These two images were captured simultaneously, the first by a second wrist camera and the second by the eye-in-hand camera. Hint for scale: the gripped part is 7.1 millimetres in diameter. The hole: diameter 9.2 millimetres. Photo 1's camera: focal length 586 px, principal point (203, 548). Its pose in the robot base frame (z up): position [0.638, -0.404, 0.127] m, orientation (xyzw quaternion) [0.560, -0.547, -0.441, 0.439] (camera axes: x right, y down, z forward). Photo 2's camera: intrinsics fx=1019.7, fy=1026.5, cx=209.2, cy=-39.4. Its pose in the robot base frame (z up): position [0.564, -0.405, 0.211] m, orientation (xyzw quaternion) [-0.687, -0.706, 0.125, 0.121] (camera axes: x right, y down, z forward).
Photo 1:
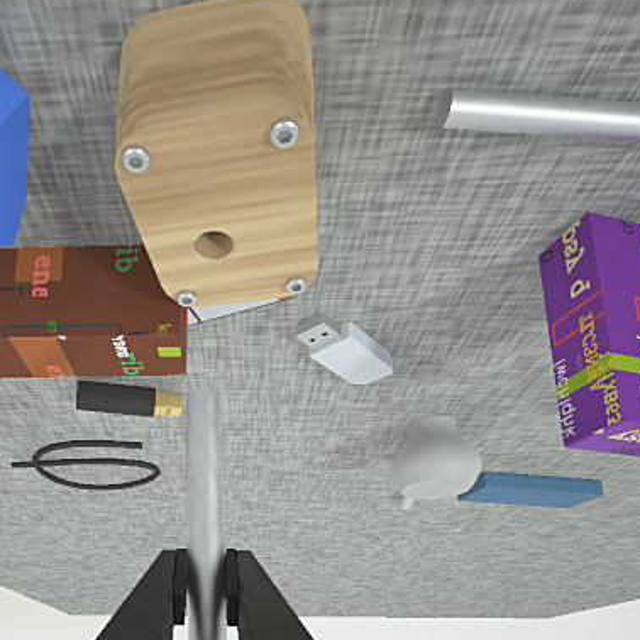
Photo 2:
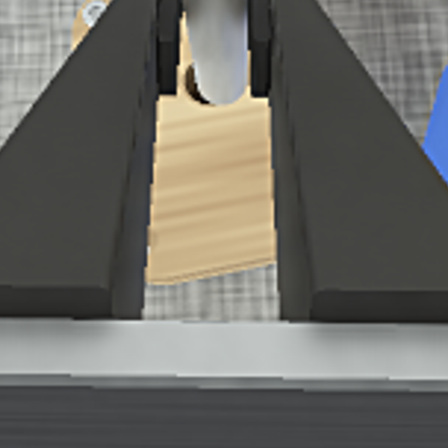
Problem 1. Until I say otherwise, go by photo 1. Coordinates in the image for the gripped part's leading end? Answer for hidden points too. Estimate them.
(202, 396)
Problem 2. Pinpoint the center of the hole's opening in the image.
(214, 248)
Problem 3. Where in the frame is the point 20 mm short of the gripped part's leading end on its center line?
(204, 491)
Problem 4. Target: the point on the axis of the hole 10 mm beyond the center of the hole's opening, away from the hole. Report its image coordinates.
(213, 285)
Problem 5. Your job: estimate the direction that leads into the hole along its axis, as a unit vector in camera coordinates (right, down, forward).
[0.01, -0.97, 0.23]
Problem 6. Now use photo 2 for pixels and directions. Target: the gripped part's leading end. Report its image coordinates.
(221, 80)
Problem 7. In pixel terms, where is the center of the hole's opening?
(208, 78)
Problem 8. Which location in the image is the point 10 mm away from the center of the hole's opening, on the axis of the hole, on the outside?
(208, 65)
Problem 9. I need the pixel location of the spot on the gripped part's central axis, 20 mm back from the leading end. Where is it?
(218, 39)
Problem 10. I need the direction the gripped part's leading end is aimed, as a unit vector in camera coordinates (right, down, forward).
[0.03, 0.35, 0.94]
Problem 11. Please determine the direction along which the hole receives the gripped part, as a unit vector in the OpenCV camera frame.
[0.00, 0.34, 0.94]
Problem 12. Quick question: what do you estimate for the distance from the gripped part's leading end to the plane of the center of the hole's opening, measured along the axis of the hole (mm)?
43.6
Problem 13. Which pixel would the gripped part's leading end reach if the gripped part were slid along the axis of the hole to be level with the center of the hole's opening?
(219, 137)
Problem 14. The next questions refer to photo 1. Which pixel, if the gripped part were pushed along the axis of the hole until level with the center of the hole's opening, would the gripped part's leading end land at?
(205, 212)
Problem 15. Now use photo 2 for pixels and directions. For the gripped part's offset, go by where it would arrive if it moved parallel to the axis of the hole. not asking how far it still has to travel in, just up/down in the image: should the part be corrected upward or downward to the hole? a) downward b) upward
b
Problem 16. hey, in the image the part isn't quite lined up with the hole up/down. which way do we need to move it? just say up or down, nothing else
up
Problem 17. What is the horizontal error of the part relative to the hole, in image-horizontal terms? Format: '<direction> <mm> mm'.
right 1.9 mm
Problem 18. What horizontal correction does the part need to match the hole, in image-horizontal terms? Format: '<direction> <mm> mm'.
left 1.9 mm
